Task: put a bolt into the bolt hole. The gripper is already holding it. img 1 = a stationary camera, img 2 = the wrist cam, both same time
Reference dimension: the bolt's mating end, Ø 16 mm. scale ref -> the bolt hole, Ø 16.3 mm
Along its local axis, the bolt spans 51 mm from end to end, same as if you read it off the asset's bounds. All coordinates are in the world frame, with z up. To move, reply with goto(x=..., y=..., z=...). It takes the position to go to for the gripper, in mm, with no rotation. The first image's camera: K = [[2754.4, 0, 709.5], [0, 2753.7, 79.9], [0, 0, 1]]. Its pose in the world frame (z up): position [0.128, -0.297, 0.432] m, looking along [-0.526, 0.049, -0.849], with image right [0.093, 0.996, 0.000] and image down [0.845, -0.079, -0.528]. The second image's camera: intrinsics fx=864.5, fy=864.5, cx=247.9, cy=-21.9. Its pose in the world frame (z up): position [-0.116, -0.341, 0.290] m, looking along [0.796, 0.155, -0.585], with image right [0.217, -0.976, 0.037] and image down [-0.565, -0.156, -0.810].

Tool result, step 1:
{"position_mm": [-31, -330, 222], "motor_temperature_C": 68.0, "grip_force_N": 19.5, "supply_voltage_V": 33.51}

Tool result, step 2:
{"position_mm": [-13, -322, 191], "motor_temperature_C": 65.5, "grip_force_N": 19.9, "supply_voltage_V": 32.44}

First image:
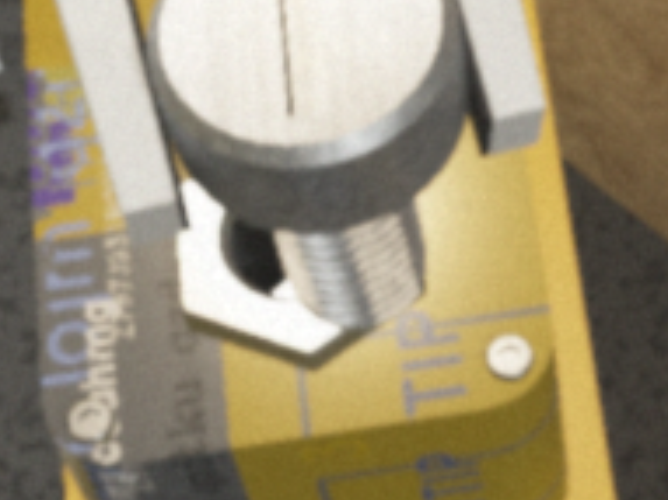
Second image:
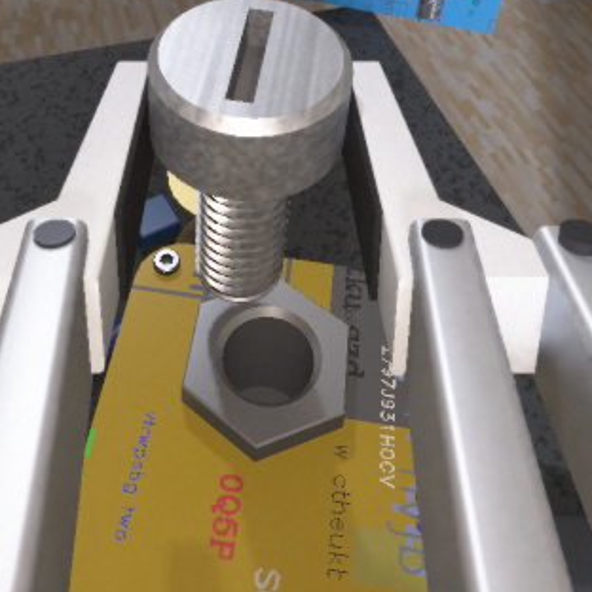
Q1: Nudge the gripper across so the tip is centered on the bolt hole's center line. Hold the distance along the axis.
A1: goto(x=-23, y=-330, z=191)
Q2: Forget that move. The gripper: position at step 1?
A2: [-31, -330, 222]
